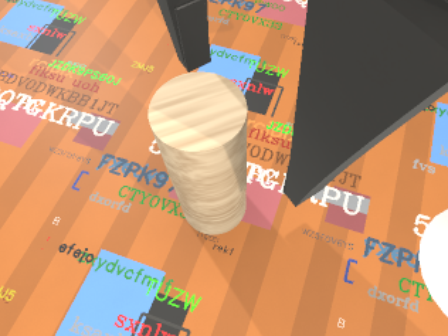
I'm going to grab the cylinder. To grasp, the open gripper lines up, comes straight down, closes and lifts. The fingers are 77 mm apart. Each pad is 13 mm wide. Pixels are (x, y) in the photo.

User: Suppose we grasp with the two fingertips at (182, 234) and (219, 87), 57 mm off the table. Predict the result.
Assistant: It's held firmly, and lifts cleanly.
